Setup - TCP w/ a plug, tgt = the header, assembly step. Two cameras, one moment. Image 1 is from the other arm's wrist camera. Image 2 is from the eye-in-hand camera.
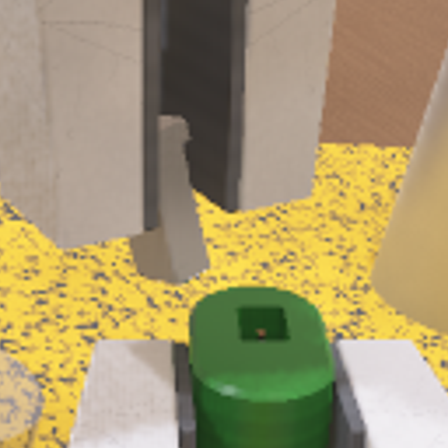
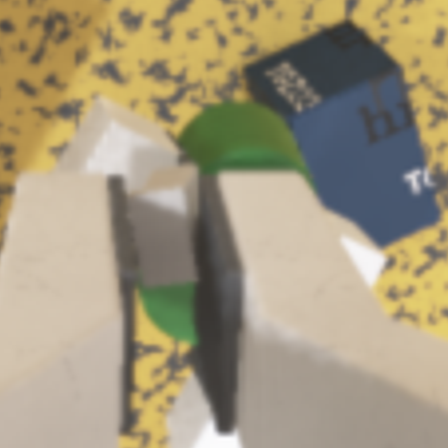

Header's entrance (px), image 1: [262, 323]
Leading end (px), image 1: [173, 272]
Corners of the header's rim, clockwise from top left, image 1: [236, 306], [284, 306], [290, 341], [240, 341]
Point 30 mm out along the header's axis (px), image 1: [278, 24]
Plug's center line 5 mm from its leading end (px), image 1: [162, 226]
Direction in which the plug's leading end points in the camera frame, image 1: [0.24, 0.85, 0.47]
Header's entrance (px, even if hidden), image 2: [243, 234]
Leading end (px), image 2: [179, 201]
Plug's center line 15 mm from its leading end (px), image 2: [162, 237]
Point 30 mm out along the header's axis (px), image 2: [285, 371]
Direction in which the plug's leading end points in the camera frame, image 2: [0.18, -0.26, 0.95]
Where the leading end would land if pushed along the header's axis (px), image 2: [176, 183]
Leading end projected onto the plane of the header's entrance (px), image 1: [173, 315]

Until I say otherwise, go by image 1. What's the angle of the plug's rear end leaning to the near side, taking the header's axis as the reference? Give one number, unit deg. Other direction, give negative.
-2

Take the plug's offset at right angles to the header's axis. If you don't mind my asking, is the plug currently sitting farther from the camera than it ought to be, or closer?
farther

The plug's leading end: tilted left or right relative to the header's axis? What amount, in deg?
Right, 14°

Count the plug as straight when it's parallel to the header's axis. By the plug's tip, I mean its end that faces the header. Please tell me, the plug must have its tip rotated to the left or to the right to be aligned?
To the left.

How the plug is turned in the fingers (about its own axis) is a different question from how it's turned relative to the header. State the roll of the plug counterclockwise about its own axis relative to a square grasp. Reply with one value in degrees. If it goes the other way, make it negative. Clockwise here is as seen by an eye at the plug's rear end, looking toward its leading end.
11

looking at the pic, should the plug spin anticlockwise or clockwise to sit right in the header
clockwise

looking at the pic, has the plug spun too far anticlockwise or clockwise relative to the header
anticlockwise

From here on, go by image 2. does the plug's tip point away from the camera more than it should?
yes
